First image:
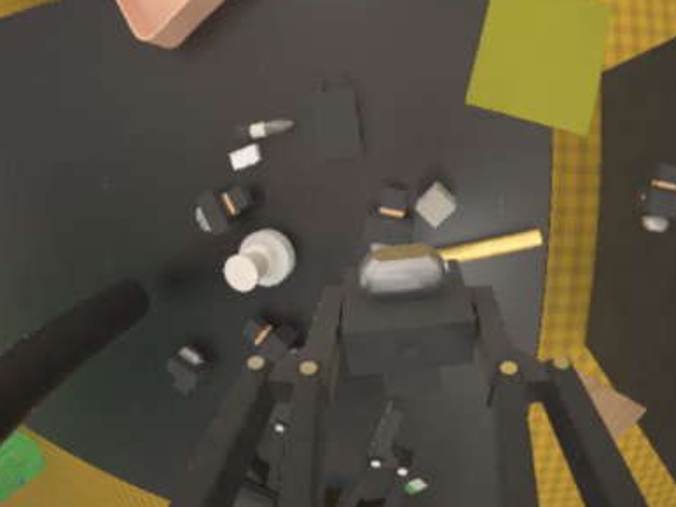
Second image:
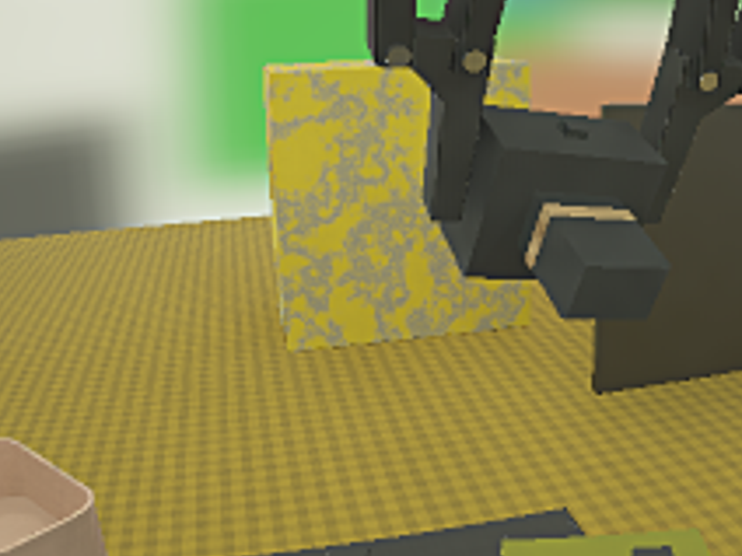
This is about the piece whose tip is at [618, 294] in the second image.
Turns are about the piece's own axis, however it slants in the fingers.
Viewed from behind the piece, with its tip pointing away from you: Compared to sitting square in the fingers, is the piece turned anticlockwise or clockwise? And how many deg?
anticlockwise, 5 degrees
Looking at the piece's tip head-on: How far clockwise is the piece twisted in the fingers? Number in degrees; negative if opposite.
5
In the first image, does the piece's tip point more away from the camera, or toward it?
away
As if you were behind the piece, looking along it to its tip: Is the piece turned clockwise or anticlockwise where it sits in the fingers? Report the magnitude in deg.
anticlockwise, 5 degrees
